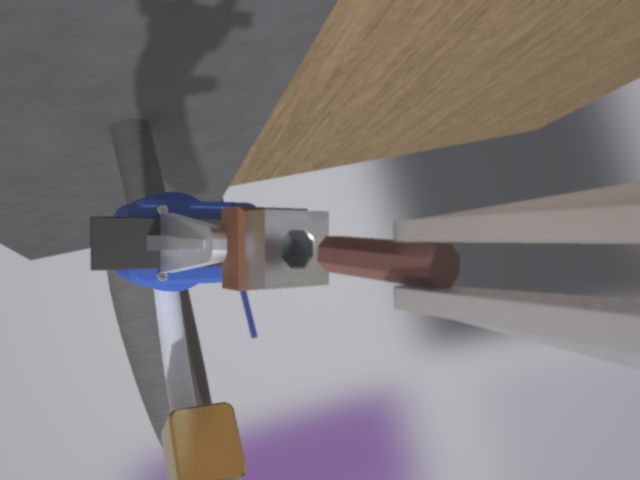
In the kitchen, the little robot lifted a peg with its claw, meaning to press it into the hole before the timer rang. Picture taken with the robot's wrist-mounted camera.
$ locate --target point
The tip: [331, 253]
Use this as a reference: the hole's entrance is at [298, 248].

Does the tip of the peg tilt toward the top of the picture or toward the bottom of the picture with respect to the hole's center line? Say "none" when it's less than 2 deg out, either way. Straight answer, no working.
Up
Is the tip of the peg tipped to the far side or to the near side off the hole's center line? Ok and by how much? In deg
0 deg
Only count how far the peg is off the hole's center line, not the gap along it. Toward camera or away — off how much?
1.0 mm away from the camera.
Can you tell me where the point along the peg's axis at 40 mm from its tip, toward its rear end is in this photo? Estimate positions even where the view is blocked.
[443, 266]
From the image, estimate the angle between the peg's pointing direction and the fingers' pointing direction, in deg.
5 deg
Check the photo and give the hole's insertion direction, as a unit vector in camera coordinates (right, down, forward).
[-0.59, 0.00, 0.81]
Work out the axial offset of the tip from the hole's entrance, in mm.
15.3 mm
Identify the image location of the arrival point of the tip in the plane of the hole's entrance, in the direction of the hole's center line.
[300, 252]
